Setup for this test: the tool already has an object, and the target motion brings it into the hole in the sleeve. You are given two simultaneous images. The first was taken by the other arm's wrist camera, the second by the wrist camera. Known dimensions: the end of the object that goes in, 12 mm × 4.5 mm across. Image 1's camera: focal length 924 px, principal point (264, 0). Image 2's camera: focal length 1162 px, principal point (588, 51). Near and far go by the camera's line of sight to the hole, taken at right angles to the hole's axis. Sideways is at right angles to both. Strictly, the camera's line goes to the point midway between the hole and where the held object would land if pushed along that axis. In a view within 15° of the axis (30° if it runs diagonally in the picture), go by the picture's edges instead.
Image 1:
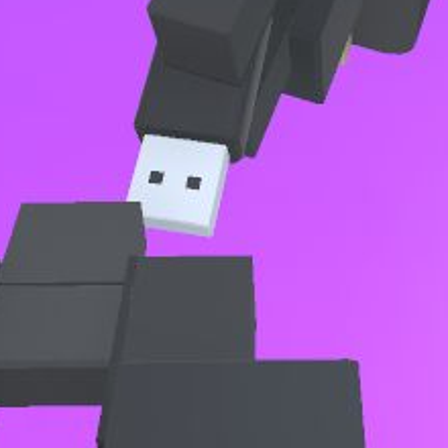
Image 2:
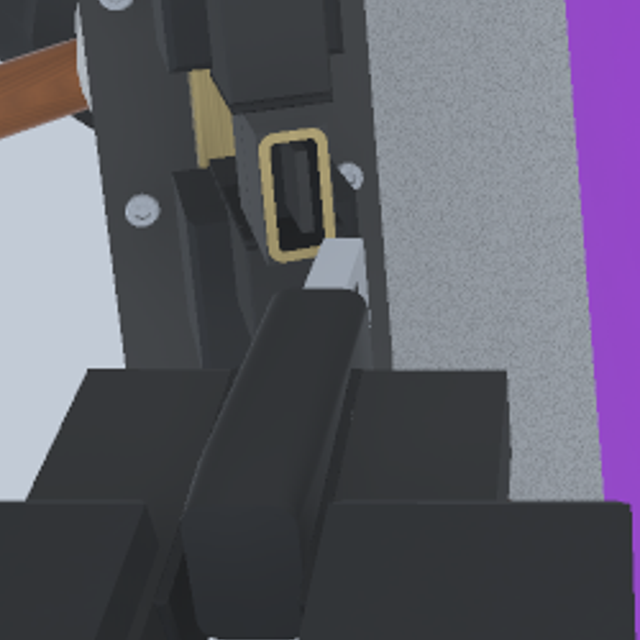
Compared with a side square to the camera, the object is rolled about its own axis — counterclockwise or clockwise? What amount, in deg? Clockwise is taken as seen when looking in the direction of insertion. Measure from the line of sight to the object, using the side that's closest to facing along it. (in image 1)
14° clockwise

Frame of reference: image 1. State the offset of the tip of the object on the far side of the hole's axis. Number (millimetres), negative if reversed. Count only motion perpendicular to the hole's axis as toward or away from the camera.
+1.5

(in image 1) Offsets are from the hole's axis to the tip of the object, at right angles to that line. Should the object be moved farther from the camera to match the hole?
No

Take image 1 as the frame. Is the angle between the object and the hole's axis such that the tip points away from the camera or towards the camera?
away

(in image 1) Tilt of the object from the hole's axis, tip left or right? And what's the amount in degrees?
5° left
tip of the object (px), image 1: (167, 225)
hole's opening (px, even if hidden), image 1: (85, 224)
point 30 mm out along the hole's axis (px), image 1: (119, 83)
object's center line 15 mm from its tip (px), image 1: (192, 126)
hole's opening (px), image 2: (297, 195)
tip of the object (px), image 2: (347, 283)
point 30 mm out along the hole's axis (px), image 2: (357, 290)
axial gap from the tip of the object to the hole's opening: 3.4 mm
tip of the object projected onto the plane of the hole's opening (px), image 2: (341, 273)
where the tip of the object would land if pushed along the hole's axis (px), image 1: (165, 244)

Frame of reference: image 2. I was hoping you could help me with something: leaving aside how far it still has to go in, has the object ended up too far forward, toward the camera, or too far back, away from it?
back

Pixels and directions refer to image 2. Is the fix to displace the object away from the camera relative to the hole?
No
